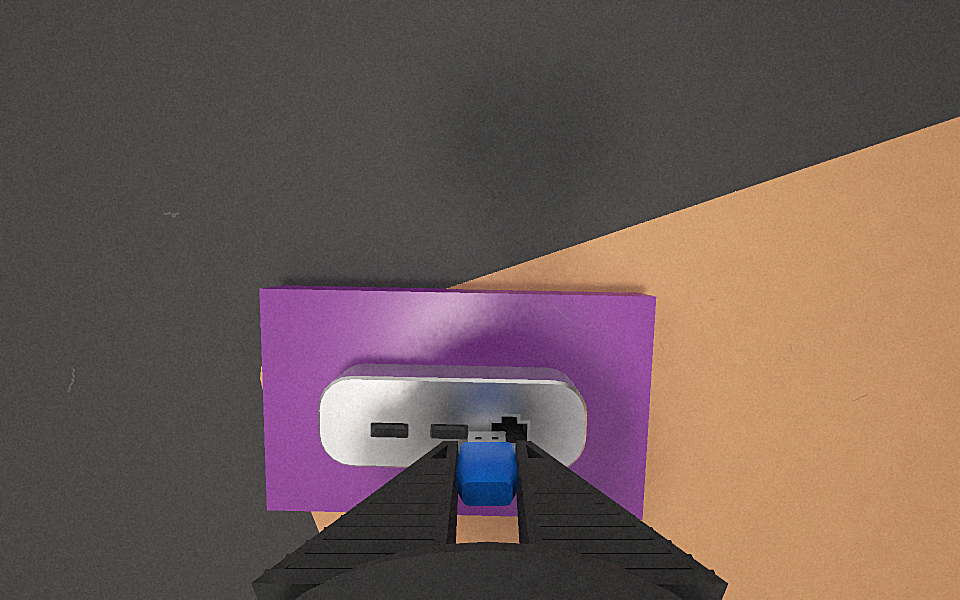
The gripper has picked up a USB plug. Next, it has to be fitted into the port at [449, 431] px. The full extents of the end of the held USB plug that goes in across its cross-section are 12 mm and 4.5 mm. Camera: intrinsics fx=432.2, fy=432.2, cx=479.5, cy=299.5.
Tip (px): [486, 437]
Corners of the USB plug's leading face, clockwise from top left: [468, 431], [505, 430], [505, 444], [468, 444]
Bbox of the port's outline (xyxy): [430, 423, 468, 439]
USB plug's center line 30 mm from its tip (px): [487, 486]
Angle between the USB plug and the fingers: 21°
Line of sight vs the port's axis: 23°
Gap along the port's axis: 2.1 mm
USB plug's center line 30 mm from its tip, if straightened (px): [487, 486]
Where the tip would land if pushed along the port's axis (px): [486, 434]

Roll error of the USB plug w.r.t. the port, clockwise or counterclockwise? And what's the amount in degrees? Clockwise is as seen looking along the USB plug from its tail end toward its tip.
Counterclockwise, 2°

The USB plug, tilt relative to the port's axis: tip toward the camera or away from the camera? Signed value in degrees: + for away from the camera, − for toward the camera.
0

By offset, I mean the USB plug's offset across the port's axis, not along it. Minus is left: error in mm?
12.4 mm
